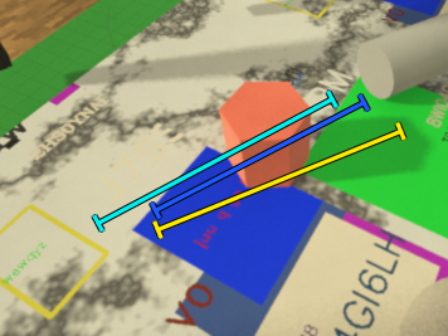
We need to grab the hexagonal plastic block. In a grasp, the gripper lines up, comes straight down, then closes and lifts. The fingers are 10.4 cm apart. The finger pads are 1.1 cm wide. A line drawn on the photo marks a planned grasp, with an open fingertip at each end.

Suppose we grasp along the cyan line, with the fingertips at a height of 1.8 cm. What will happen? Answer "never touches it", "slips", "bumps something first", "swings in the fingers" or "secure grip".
secure grip
